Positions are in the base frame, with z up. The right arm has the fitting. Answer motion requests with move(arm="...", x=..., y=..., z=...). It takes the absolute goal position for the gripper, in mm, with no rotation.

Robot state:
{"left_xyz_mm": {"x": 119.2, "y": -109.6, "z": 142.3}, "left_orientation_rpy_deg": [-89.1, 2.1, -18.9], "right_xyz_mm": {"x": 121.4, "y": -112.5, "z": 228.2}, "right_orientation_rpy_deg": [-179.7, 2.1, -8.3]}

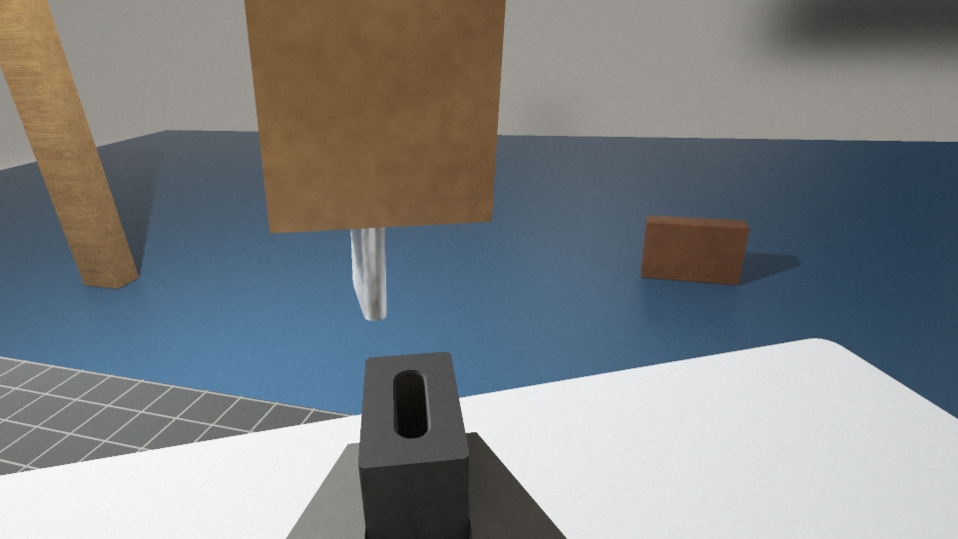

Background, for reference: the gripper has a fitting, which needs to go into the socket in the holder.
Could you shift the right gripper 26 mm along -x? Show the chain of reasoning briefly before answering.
Now at {"x": 121.4, "y": -112.5, "z": 228.2}
Move by {"x": -26.0, "y": 0.0, "z": 0.0}
x: 121.4 - 26.0 = 95.4
y: -112.5 + 0.0 = -112.5
z: 228.2 + 0.0 = 228.2
=> move(arm="right", x=95.4, y=-112.5, z=228.2)
